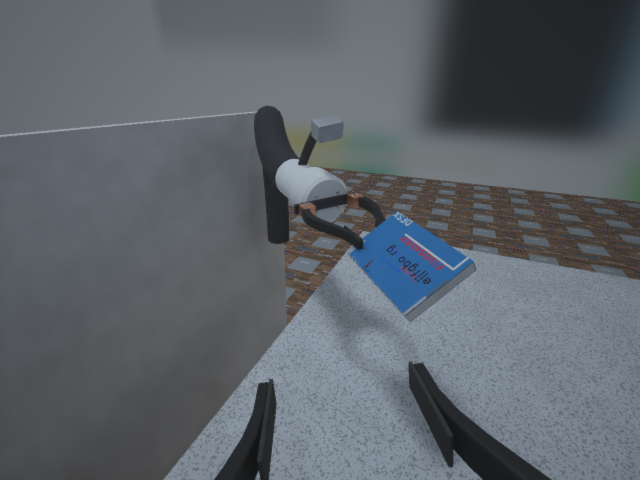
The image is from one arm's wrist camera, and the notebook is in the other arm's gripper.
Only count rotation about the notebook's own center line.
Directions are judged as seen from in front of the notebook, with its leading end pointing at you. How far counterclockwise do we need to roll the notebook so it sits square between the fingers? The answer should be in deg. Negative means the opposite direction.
-31
